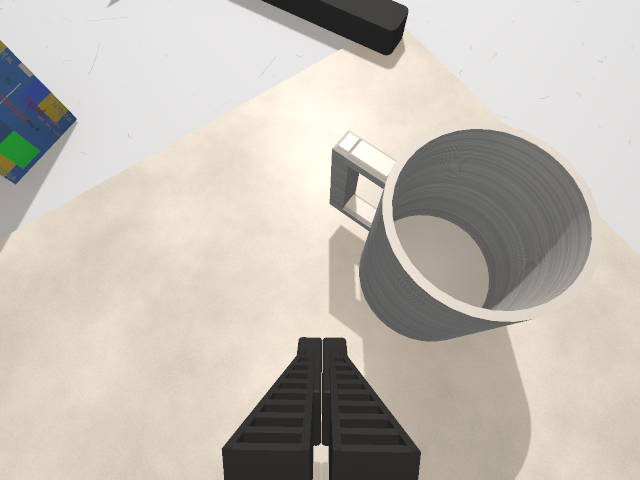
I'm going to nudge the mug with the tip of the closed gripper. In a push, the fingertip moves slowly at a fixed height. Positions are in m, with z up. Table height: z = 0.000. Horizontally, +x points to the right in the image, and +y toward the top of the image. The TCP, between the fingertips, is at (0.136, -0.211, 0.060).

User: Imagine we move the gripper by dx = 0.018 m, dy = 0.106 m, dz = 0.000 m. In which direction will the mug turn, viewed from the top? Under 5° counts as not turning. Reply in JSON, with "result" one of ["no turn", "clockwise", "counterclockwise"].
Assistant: {"result": "clockwise"}
